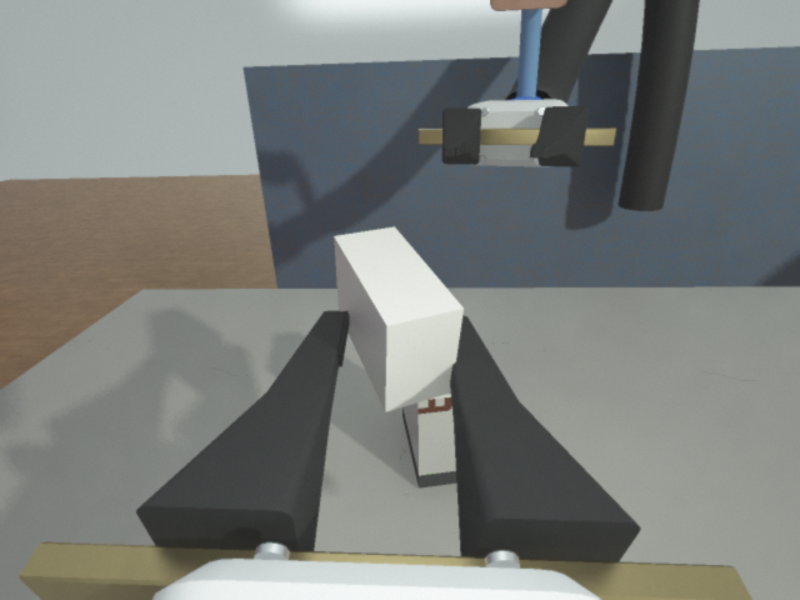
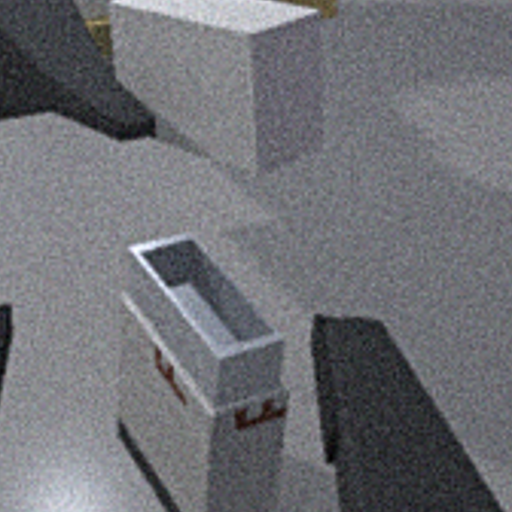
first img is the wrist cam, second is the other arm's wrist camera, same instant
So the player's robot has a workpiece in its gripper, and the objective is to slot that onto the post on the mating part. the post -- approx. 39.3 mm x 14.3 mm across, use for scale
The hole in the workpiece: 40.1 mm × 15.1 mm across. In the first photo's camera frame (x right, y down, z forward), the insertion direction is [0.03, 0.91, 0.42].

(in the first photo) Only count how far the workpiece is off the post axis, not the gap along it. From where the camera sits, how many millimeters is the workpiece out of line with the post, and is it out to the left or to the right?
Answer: 13.9 mm, to the left

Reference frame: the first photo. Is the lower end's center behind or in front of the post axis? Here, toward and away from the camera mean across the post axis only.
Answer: in front

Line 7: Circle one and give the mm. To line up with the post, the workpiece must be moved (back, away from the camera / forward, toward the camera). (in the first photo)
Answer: Back, away from the camera, 33.0 mm

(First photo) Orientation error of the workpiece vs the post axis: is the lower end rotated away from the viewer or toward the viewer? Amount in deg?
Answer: 11° away

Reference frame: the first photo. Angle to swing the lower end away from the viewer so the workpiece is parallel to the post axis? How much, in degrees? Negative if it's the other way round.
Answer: -11

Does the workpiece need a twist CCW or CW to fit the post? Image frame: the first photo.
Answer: It needs a 14° twist CW.

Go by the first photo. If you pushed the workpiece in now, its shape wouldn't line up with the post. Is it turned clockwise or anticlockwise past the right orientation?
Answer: It's turned anticlockwise past it.

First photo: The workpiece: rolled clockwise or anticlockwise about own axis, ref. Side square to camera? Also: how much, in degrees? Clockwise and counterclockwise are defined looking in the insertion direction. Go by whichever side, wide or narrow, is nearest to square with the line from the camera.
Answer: 22° anticlockwise

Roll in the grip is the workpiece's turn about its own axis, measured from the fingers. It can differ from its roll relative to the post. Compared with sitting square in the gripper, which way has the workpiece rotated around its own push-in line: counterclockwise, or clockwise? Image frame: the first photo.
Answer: It has rotated counterclockwise, by 23 degrees.

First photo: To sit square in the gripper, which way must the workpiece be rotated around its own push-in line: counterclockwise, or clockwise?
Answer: It must be rotated clockwise, by 23 degrees.

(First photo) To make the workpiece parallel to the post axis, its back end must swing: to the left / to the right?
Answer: left
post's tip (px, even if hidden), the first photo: (430, 336)
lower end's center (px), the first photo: (389, 349)
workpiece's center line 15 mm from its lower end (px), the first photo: (390, 310)
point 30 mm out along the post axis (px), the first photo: (430, 262)
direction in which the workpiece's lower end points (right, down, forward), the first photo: [-0.03, 0.81, 0.58]
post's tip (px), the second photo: (203, 290)
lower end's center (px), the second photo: (219, 138)
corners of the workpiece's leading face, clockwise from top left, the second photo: (121, 129), (186, 106), (324, 149), (257, 177)
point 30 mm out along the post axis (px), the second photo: (211, 161)
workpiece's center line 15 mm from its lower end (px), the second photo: (214, 72)
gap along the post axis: 14.4 mm
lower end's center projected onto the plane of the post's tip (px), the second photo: (215, 195)
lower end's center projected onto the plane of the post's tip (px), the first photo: (391, 388)

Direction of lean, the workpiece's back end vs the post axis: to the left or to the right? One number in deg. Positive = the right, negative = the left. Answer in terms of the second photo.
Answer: -7

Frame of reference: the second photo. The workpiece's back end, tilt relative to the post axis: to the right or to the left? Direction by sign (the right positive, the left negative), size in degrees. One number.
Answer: -7
